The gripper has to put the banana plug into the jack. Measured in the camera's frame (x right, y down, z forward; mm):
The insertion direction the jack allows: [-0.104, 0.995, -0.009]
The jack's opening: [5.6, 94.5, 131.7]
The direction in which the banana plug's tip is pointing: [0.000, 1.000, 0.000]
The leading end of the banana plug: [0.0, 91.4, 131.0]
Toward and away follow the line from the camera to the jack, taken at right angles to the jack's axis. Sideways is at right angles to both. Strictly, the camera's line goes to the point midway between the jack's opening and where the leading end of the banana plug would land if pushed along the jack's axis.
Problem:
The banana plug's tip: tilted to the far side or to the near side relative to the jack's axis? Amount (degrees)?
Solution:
Far side, 1°
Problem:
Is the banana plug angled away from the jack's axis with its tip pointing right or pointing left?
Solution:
Right
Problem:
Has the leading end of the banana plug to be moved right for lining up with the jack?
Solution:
Yes
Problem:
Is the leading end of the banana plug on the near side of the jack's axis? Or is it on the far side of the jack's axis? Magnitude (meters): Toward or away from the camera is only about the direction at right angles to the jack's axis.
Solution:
Near side, 0.001 m
